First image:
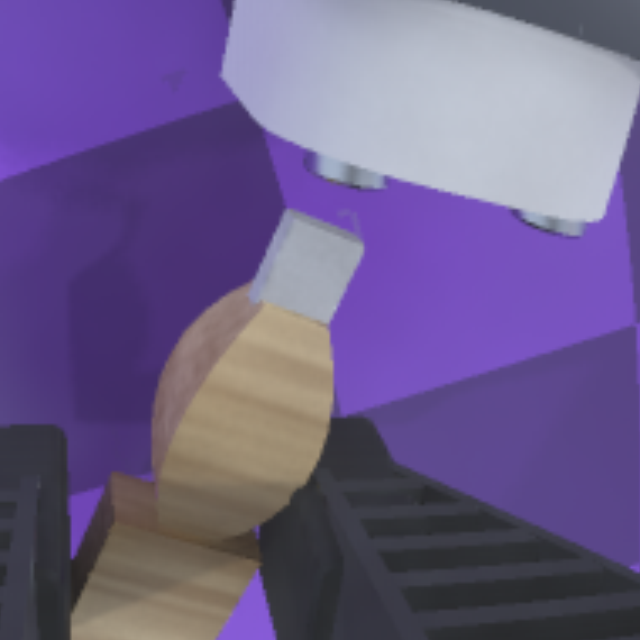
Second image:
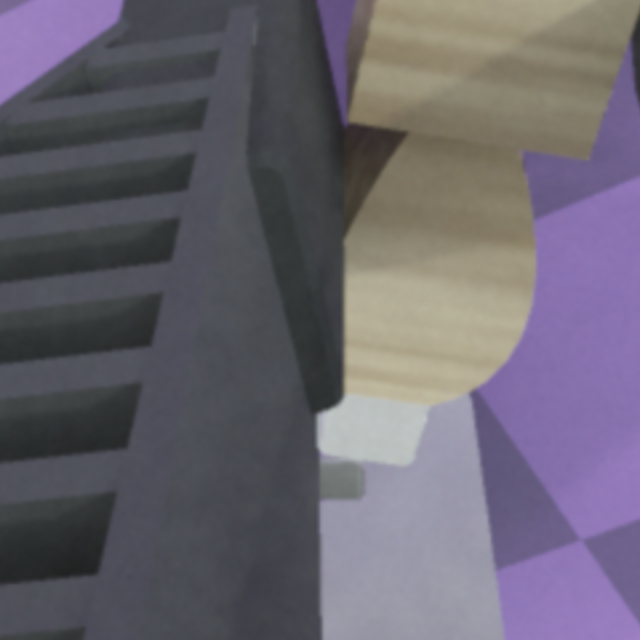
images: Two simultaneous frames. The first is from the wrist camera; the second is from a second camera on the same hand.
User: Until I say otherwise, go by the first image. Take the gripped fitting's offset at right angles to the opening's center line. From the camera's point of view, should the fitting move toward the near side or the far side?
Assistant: Toward the far side.
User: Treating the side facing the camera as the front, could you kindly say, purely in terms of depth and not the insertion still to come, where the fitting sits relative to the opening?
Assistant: In front of it
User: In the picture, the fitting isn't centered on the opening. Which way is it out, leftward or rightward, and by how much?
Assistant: Leftward, 1.8 mm
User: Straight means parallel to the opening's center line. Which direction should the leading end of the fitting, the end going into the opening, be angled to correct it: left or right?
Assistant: left
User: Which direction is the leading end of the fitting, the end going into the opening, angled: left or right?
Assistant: right
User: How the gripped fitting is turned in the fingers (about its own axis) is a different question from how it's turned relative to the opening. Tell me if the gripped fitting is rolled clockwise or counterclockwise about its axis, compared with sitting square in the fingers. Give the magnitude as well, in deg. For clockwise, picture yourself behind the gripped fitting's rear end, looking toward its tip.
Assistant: 0 degrees
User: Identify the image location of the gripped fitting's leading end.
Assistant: (326, 226)
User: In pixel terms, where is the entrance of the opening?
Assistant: (375, 118)
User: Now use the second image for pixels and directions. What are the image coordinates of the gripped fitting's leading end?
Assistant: (364, 442)
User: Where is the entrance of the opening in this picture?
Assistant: (317, 478)
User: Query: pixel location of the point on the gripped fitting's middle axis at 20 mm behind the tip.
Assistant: (427, 225)
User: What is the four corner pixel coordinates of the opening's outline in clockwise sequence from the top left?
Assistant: (271, 460), (362, 459), (364, 497), (271, 498)
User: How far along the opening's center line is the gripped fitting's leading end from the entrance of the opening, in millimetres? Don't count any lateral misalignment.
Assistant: 8.9 mm
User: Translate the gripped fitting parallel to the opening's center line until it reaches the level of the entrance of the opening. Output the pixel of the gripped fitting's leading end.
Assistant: (362, 528)
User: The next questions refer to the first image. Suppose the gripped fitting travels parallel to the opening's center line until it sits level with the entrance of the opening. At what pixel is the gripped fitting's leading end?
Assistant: (352, 121)
